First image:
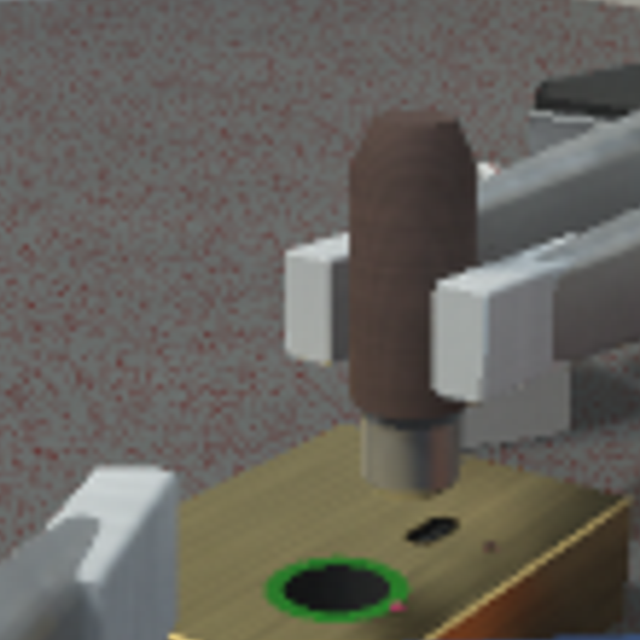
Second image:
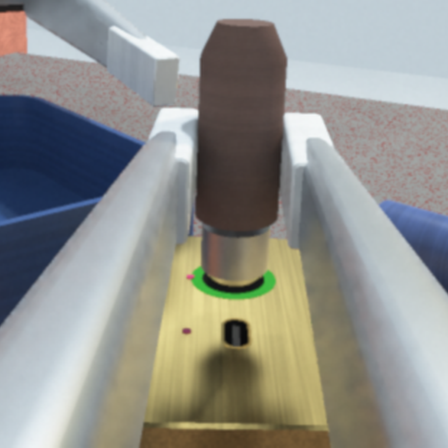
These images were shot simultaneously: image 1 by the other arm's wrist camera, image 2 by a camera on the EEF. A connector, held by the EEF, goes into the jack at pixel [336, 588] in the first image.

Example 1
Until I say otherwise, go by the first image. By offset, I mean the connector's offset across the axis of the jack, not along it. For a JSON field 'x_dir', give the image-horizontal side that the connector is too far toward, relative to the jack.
right

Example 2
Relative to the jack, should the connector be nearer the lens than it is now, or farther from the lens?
Nearer

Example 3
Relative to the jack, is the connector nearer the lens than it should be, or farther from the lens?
Farther
